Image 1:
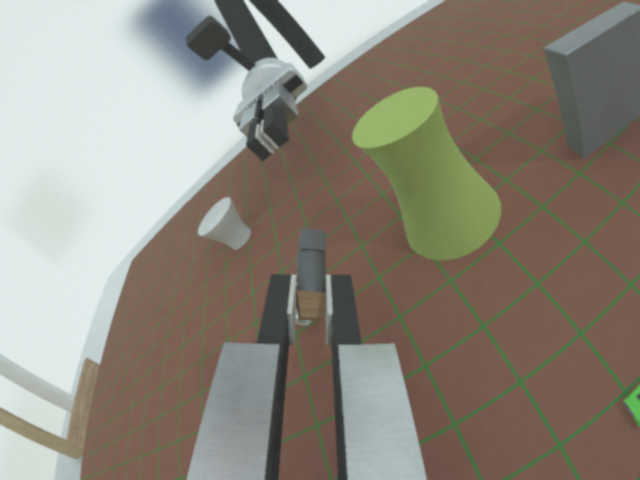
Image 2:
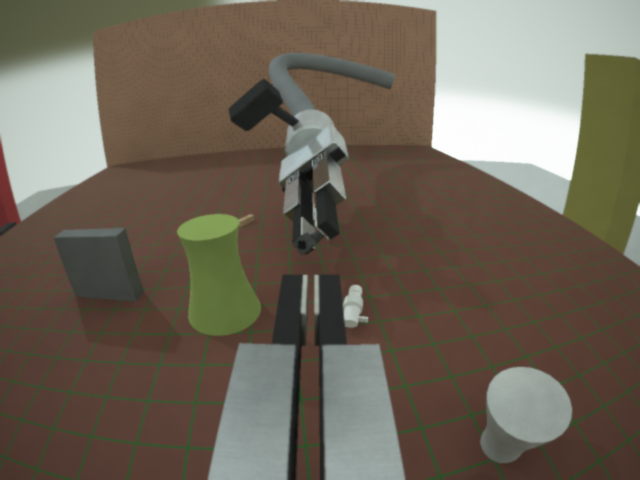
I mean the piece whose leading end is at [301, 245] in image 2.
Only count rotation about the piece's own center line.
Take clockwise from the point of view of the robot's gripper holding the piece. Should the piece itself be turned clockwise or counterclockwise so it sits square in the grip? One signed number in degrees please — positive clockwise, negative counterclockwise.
-12

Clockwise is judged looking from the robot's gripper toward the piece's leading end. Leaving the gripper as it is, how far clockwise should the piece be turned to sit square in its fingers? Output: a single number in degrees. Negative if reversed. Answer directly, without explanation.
-12

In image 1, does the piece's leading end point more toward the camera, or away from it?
Away

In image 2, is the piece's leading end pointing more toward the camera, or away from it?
Toward

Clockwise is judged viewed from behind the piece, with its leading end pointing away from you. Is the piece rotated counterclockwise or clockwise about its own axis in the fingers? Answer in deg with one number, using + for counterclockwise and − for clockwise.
-12
